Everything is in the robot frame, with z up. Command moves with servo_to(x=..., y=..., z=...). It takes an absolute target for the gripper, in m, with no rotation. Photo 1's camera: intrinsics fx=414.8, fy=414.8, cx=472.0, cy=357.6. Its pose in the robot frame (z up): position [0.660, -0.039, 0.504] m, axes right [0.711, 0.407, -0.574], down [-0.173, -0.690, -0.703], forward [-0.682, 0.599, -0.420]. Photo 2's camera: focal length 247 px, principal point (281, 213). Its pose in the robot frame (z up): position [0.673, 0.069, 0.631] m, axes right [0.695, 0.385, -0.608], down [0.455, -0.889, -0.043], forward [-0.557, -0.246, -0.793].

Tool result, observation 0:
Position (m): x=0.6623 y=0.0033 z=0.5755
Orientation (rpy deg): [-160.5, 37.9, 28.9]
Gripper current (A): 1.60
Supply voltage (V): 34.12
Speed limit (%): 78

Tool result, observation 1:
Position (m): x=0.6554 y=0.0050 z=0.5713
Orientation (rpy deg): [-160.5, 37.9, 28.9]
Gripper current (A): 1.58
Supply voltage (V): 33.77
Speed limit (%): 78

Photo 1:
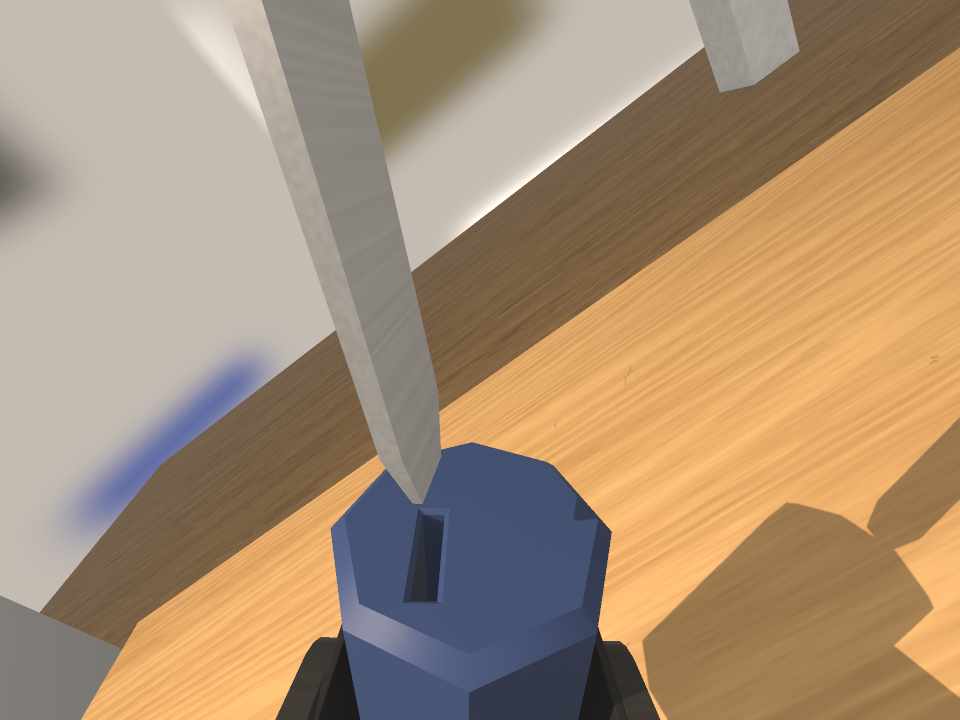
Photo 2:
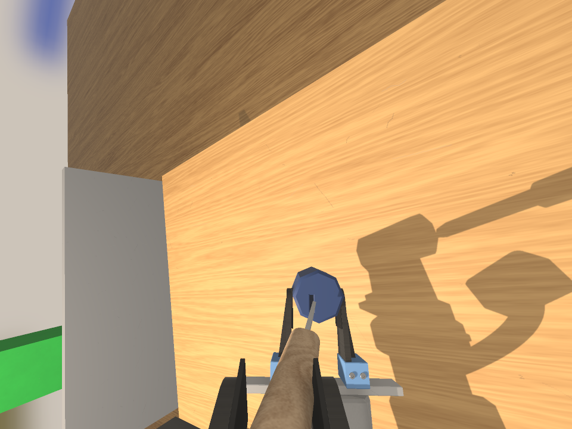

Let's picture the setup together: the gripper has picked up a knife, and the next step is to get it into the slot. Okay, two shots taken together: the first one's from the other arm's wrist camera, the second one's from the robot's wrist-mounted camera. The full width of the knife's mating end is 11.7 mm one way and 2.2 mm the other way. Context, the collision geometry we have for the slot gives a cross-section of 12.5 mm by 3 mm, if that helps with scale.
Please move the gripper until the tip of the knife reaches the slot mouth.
servo_to(x=0.6500, y=0.0007, z=0.5622)
